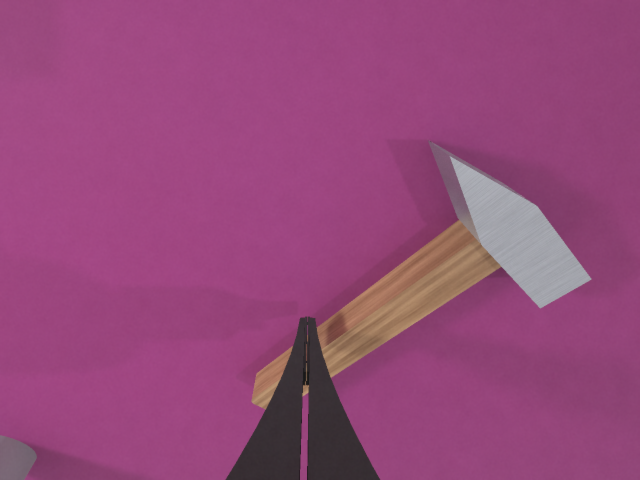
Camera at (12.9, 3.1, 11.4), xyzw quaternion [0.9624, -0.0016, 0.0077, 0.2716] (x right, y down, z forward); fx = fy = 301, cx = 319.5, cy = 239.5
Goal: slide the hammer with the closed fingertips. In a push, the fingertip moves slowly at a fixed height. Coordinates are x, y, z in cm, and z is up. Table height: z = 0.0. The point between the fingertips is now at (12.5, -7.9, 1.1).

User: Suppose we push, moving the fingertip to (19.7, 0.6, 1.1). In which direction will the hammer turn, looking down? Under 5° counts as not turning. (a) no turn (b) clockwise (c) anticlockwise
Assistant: b

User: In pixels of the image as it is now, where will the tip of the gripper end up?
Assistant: (514, 143)

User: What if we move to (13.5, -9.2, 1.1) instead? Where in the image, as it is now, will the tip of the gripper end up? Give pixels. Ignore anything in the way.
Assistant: (327, 341)
